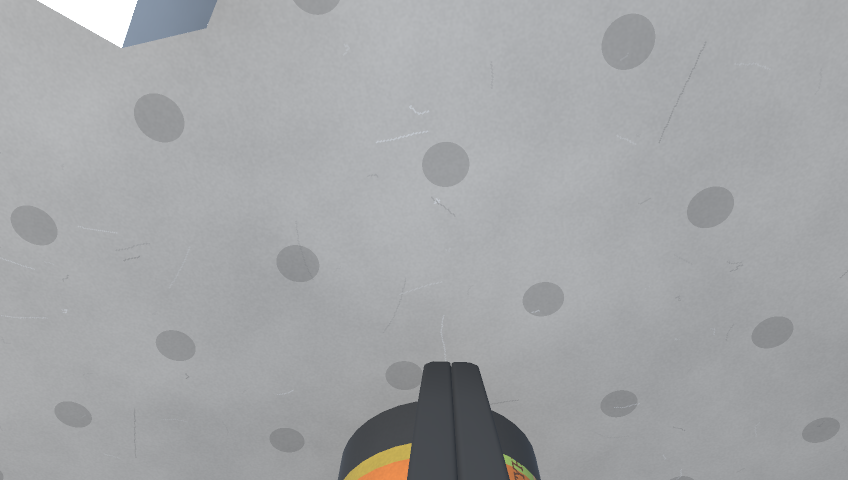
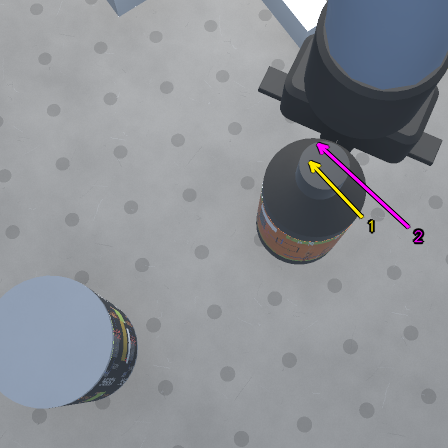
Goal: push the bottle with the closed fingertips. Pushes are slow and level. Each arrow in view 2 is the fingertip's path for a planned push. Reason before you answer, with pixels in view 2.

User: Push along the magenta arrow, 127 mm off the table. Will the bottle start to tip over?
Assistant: Center of mass: [306, 203]
Path: [408, 226] to [318, 144]
The push is 127 mm up, and the edge of the base is 32 mm past the center of mass.
Tipping takes table friction over about 0.3, and most tables have more.
Answer: Yes.
